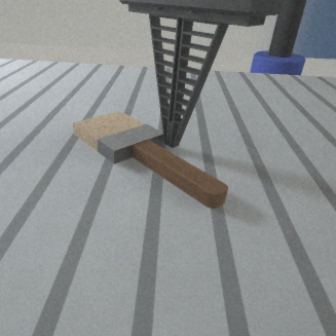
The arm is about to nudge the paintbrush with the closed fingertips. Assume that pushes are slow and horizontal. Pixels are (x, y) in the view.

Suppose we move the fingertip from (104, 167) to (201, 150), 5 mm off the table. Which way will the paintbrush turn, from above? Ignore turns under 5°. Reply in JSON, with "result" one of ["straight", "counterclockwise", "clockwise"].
{"result": "counterclockwise"}
